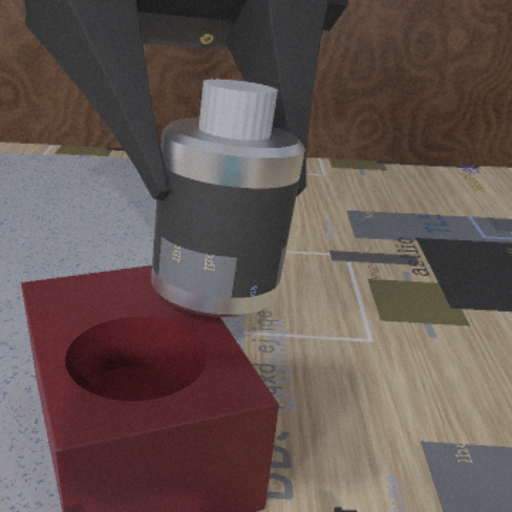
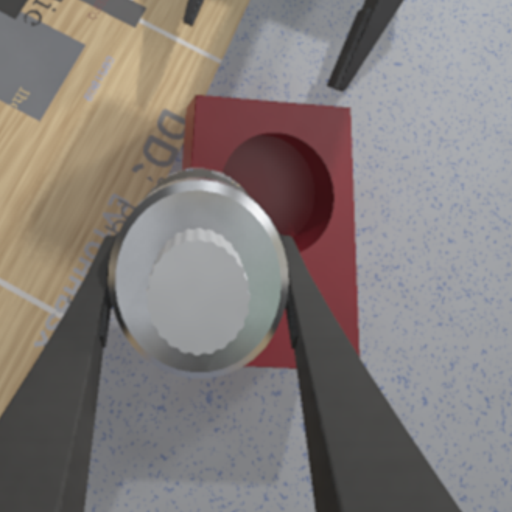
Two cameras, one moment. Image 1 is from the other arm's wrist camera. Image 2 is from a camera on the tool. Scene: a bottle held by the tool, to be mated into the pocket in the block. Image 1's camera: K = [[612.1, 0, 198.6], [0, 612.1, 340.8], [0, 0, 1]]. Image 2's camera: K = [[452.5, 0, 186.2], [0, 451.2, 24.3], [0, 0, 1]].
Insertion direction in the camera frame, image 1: [-0.03, 0.82, 0.57]
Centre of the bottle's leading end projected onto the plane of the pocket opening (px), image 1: [212, 316]
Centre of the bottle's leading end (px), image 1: [213, 290]
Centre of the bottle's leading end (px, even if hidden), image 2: [197, 232]

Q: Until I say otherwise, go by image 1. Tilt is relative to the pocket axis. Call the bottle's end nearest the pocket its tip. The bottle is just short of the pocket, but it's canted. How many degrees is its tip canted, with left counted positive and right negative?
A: +4.7°
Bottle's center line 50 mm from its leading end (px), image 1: [234, 128]

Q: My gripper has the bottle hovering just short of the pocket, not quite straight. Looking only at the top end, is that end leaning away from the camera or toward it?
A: Away from the camera.

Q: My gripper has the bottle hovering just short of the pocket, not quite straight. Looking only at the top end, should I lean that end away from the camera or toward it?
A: Toward the camera.

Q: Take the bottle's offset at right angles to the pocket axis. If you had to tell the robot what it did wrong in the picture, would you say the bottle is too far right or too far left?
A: I'd say it's too far right.

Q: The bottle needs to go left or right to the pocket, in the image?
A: Left
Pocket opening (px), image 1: [136, 354]
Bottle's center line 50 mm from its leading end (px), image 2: [197, 278]

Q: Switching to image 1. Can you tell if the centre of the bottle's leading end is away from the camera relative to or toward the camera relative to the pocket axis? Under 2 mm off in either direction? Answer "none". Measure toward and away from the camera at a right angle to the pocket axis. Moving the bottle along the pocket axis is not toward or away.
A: Away

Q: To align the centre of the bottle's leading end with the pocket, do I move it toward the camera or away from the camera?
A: Toward
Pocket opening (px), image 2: [277, 192]
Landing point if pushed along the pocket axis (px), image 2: [194, 228]
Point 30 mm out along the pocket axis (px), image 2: [305, 198]
